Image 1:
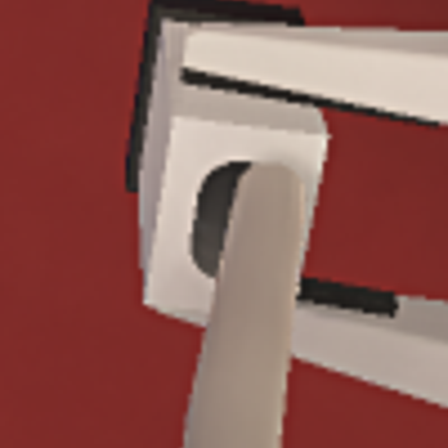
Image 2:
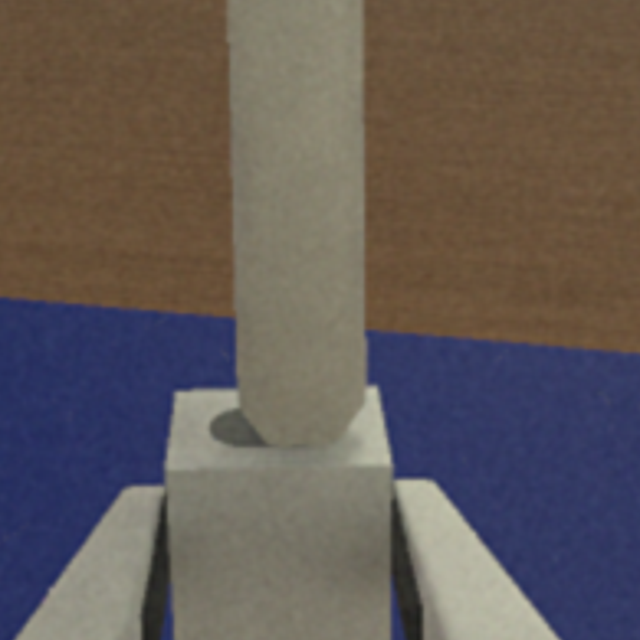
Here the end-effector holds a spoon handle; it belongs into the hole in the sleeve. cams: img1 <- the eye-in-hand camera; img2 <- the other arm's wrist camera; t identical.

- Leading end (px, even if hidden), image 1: (270, 206)
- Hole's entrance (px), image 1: (234, 222)
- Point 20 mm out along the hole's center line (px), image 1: (248, 301)
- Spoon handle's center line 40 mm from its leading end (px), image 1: (244, 370)
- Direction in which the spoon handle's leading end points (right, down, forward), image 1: [0.11, -0.41, 0.91]
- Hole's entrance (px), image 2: (277, 425)
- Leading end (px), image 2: (302, 438)
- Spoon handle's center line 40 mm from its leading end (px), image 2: (296, 67)
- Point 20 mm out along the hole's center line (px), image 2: (273, 258)
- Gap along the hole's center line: 0.5 mm
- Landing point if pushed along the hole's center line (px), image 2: (302, 442)
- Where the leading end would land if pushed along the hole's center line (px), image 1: (270, 204)

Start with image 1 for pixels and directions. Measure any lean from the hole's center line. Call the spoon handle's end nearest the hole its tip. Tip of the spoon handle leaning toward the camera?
No

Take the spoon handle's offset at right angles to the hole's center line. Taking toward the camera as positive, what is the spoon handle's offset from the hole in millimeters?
1.2 mm

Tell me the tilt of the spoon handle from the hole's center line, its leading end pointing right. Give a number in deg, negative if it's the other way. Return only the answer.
+8

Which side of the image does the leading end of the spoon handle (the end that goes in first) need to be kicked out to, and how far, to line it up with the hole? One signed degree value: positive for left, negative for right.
8°

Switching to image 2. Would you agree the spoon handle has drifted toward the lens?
Yes

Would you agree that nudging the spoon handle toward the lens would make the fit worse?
Yes
